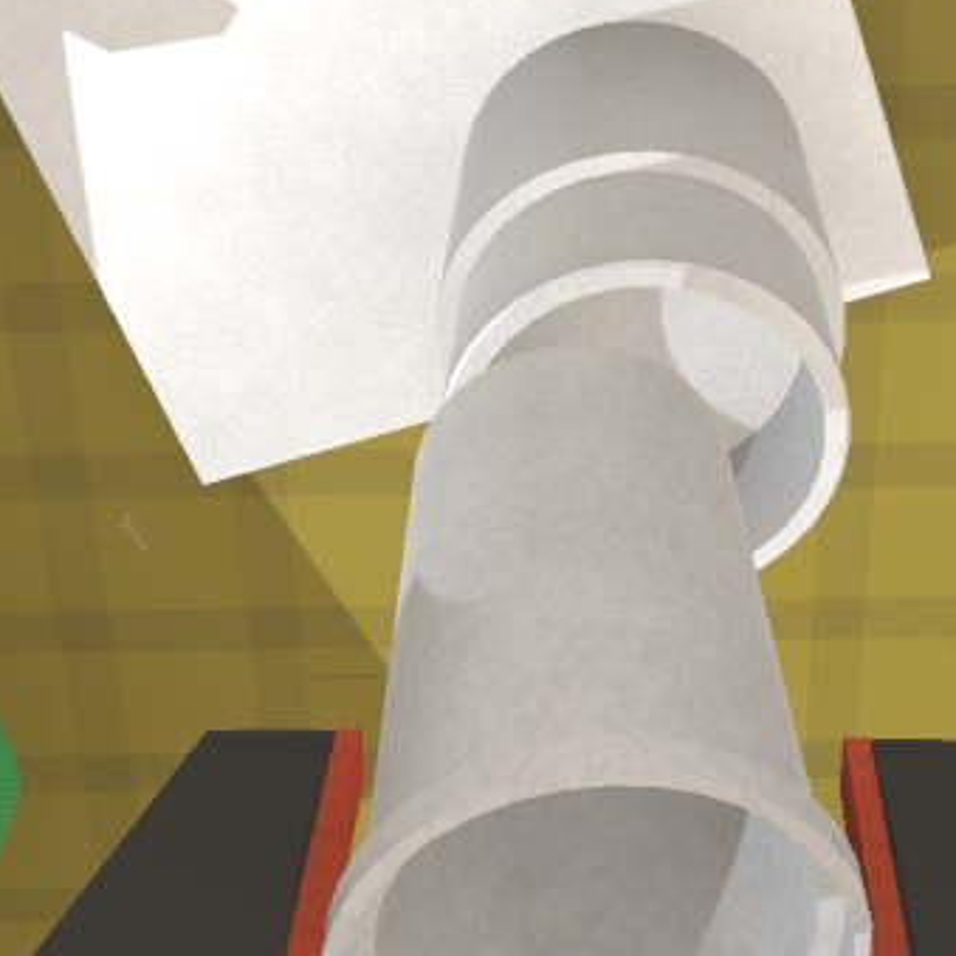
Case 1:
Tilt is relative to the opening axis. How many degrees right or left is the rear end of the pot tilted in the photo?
3° right.
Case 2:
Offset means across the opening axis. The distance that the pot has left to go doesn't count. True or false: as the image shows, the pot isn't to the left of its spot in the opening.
False
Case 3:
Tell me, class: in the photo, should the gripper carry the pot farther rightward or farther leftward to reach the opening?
It should carry it farther rightward.
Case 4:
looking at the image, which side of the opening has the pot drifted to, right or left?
left
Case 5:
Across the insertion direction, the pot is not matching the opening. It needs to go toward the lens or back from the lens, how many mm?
Back from the lens, 9.8 mm.
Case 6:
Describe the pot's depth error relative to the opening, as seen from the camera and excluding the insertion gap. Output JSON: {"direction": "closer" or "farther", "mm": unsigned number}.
{"direction": "closer", "mm": 9.8}
